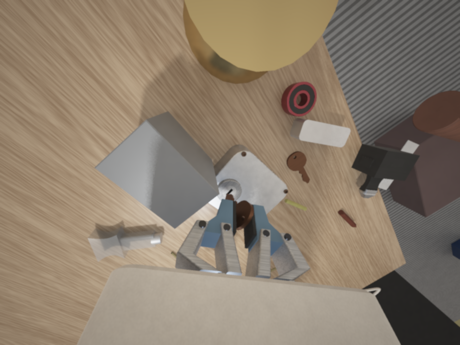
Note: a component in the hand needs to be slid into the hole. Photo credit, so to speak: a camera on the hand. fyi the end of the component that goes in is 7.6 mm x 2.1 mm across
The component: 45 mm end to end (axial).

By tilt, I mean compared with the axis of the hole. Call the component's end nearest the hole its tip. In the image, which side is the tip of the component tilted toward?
Left
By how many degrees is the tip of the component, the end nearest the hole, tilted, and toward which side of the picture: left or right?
9° to the left
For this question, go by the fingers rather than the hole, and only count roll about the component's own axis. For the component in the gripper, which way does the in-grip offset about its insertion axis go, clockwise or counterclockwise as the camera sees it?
clockwise
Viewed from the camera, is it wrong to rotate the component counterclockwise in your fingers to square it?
No
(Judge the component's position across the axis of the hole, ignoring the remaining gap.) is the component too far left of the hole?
yes
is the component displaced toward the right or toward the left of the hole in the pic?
toward the left
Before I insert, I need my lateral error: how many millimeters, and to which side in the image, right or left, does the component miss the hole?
2.4 mm, left
